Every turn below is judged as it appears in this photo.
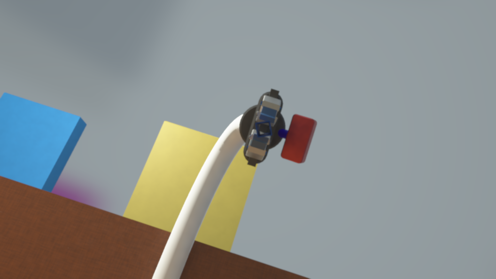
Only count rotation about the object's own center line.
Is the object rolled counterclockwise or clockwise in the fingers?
Counterclockwise
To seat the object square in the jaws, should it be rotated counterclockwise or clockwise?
Clockwise
